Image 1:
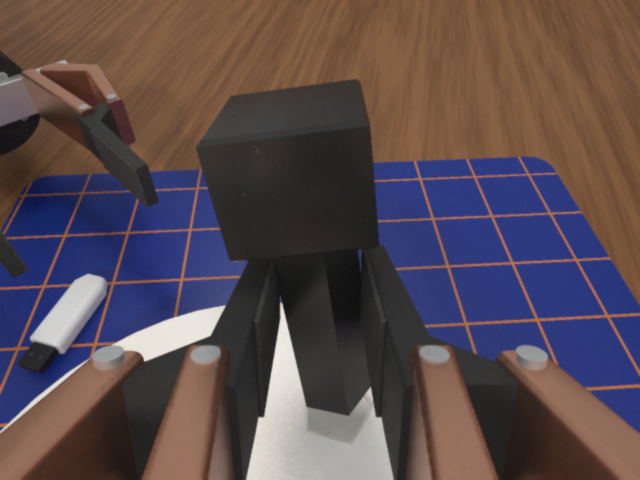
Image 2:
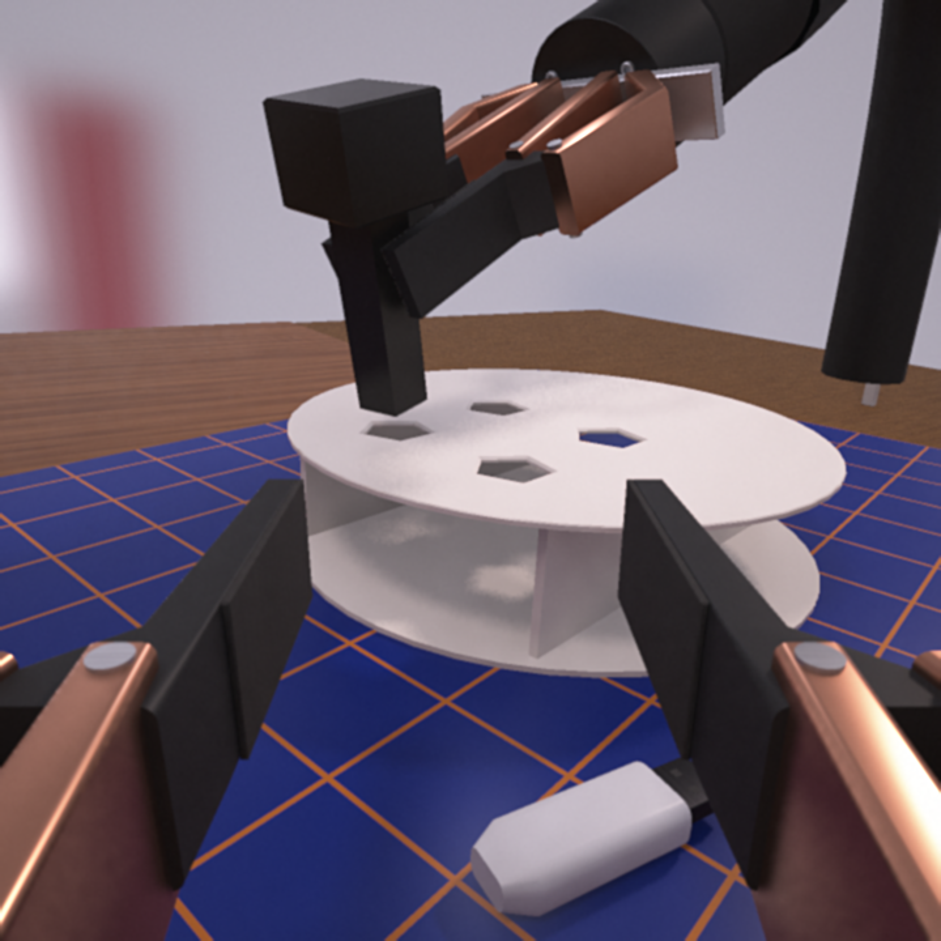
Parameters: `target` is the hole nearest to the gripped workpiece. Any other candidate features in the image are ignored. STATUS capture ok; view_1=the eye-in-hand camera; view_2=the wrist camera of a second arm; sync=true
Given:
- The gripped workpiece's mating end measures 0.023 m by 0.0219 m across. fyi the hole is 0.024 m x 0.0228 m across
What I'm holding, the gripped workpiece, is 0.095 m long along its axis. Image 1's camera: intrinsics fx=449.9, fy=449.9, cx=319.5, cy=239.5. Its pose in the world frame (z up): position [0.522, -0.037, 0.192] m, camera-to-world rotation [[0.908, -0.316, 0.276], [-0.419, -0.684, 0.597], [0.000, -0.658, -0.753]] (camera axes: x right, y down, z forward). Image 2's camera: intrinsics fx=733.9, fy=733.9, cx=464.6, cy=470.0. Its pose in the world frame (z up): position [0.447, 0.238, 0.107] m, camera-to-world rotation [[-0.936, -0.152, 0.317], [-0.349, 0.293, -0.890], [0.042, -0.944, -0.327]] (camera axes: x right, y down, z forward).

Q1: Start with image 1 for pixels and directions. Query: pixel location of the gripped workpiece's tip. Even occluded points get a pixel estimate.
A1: (336, 389)
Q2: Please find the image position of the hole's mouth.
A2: (336, 405)
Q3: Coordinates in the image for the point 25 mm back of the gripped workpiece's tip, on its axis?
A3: (327, 335)
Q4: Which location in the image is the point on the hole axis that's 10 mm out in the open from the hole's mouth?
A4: (337, 394)
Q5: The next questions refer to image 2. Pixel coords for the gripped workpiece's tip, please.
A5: (393, 401)
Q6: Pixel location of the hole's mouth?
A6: (396, 429)
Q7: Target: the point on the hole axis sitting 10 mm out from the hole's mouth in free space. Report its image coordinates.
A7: (396, 401)
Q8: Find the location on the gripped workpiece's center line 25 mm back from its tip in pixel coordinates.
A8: (384, 334)
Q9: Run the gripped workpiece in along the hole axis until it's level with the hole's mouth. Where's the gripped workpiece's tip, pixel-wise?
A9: (393, 430)
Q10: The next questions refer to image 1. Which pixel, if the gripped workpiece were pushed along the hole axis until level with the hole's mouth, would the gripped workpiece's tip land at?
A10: (336, 401)
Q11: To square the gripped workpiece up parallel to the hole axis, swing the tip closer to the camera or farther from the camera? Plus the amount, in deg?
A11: 15° farther
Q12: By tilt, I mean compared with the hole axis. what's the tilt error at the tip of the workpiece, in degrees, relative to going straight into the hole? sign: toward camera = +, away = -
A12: +15°
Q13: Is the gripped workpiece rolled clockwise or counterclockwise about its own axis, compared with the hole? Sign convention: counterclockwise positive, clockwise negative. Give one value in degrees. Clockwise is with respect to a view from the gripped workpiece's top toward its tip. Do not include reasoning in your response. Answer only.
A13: -2
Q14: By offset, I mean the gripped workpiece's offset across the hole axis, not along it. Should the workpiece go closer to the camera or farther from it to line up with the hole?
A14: Closer
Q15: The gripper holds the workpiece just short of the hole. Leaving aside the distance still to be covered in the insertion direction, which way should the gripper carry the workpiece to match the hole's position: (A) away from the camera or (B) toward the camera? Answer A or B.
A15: B
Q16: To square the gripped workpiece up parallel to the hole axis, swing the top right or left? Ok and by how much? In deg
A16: 9° right
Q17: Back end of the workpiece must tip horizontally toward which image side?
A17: Right
